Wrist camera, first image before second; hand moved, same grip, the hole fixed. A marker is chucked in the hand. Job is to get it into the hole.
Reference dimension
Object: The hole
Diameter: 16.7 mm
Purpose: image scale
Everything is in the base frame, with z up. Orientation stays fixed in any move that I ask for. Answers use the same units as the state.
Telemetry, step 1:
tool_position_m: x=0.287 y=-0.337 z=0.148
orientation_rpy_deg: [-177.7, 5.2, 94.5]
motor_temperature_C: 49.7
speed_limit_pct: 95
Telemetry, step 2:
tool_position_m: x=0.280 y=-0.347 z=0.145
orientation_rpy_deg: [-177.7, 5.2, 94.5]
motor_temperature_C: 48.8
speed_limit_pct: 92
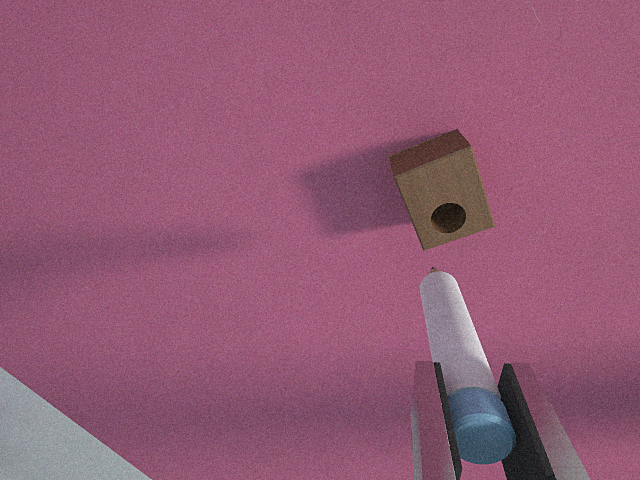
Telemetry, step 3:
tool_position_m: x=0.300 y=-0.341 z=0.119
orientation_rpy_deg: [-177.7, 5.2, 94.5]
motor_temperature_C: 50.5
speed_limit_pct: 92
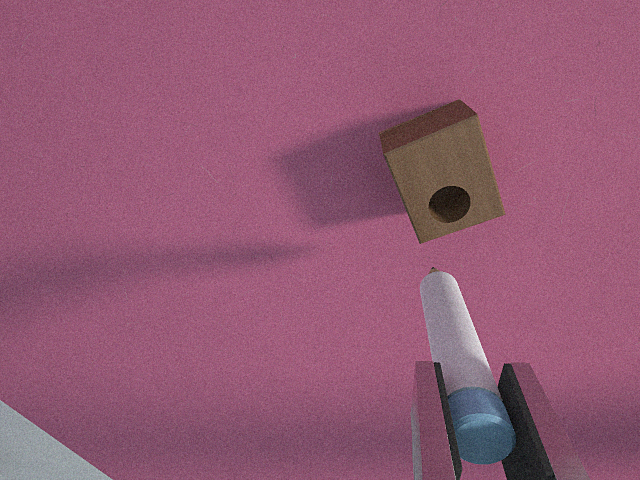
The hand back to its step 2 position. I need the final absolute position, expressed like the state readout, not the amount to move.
x=0.280 y=-0.347 z=0.145
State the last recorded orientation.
[-177.7, 5.2, 94.5]
